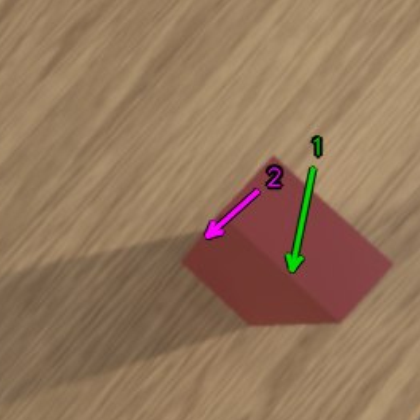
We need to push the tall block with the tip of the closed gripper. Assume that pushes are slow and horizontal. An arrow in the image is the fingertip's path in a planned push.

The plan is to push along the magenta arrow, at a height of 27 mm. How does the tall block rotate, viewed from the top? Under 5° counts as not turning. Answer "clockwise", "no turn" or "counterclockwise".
counterclockwise
